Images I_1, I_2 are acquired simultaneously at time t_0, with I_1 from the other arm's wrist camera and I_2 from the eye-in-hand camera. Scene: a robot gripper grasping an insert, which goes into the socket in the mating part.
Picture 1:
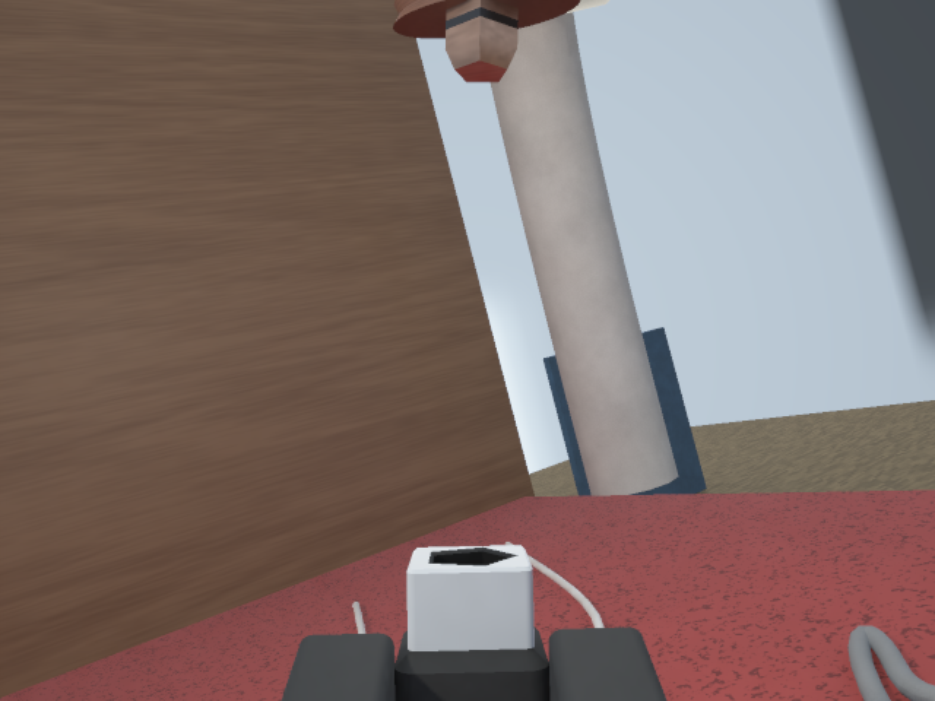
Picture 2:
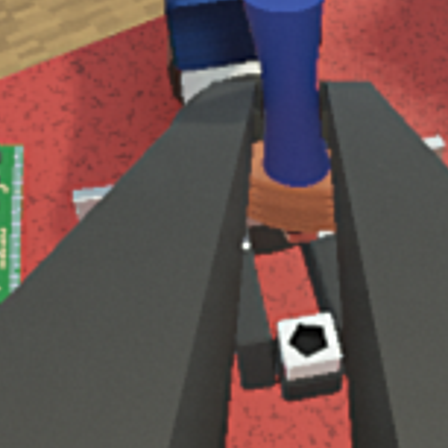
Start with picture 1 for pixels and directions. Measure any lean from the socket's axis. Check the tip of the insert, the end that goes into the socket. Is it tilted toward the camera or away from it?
Toward the camera
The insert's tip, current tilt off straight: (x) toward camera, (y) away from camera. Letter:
x
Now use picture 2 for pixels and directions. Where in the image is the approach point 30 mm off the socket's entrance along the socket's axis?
(310, 283)
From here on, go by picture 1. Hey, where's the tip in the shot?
(481, 73)
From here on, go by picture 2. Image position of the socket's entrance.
(308, 339)
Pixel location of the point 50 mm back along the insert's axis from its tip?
(287, 53)
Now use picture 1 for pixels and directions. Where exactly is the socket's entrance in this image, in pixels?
(469, 556)
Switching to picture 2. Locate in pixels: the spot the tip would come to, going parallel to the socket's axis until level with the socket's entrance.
(300, 354)
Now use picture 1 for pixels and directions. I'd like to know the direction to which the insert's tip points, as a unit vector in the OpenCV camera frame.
[-0.03, 1.00, -0.09]
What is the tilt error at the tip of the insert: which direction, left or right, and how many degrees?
Left, 3°
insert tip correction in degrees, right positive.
3
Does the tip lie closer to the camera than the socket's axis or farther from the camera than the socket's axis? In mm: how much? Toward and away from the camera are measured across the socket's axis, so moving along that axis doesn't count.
Farther, 4 mm
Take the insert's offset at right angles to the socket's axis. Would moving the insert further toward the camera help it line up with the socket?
Yes
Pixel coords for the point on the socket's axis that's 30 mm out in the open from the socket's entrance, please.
(463, 303)
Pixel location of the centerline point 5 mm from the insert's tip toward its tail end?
(482, 35)
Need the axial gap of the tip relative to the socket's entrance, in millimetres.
60 mm
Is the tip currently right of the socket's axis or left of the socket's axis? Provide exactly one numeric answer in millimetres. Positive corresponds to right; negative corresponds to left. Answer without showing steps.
+3
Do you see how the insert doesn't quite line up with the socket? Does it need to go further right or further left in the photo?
It needs to go further left.
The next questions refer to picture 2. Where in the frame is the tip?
(301, 229)
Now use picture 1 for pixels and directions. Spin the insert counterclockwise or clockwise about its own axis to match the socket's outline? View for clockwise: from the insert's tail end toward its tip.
Counterclockwise
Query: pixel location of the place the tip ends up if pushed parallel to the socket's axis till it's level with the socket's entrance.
(493, 549)
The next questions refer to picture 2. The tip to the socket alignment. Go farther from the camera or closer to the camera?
Farther
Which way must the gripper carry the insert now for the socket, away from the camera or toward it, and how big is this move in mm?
Away from the camera, 4 mm.
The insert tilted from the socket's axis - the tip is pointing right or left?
Right
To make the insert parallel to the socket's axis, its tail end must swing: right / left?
Right
